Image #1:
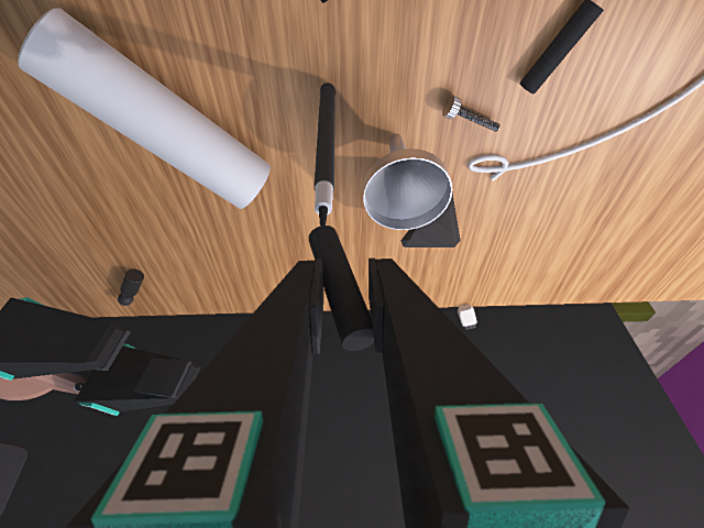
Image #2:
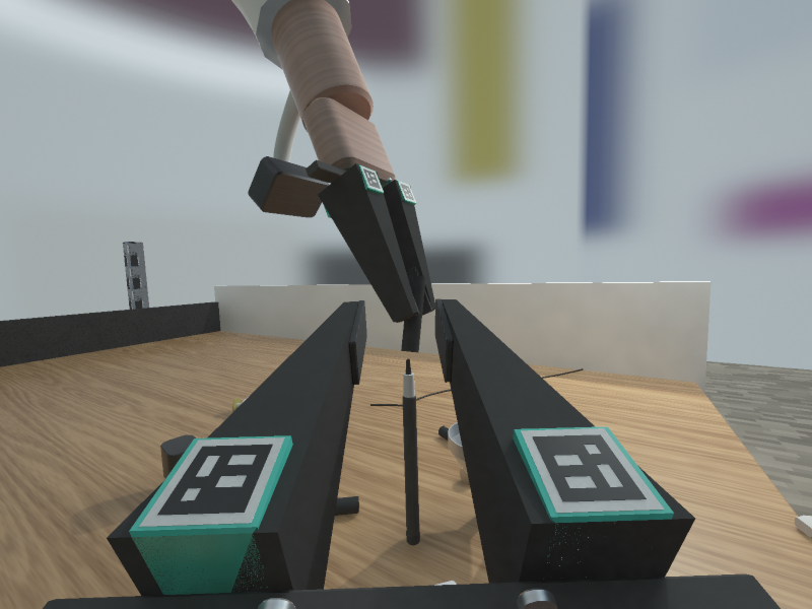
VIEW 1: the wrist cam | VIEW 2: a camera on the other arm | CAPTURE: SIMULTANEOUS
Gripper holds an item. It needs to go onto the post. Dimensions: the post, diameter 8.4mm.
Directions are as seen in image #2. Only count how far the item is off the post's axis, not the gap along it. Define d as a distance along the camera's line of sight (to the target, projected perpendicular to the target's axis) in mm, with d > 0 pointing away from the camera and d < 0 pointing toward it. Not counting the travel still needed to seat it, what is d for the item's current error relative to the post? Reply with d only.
-1
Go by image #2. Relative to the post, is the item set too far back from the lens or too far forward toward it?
Too far forward toward the lens, 1 mm.
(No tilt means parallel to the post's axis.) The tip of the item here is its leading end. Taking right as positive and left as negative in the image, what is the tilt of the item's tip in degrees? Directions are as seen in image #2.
-7°
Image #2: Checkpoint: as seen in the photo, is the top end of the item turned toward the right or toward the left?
right
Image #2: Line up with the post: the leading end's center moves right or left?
Left
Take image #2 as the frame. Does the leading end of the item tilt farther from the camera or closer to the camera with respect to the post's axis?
Closer
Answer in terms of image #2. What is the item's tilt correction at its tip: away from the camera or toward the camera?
The tip needs 13° away from the camera.
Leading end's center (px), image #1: (322, 236)
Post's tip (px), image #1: (322, 224)
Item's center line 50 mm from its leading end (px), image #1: (358, 334)
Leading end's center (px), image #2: (409, 351)
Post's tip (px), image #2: (408, 359)
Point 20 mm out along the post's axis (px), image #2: (407, 330)
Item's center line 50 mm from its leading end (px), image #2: (416, 280)
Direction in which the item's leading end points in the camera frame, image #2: [-0.10, 0.99, -0.13]
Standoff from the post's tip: 6 mm
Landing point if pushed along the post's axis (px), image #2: (410, 359)
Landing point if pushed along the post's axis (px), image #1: (322, 227)
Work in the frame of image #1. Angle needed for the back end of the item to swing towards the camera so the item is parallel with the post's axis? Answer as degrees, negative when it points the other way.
-2
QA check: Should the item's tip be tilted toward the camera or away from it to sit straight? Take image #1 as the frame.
The tip should be tilted 2° toward the camera.
